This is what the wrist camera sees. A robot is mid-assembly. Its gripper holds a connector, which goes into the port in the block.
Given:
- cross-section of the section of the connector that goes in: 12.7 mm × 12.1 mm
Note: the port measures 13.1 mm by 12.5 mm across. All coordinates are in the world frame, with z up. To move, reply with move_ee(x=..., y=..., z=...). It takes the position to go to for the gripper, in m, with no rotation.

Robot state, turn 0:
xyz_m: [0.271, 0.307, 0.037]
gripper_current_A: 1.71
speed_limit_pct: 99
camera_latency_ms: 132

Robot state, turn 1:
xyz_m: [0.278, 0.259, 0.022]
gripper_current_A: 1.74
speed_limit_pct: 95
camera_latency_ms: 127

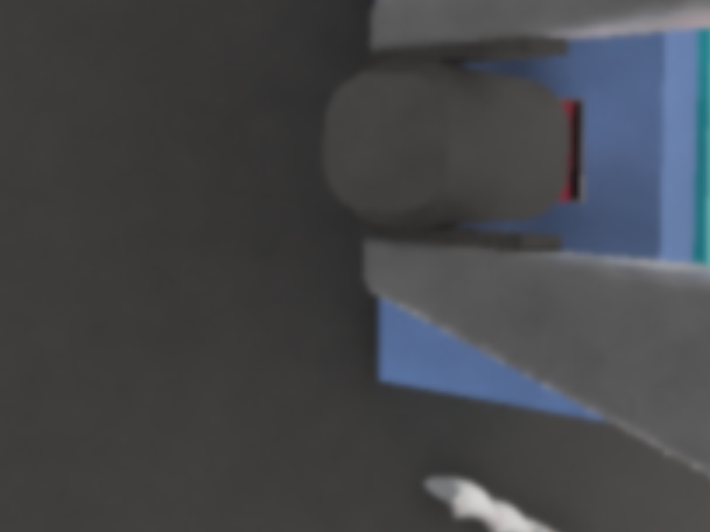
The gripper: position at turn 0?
[0.271, 0.307, 0.037]
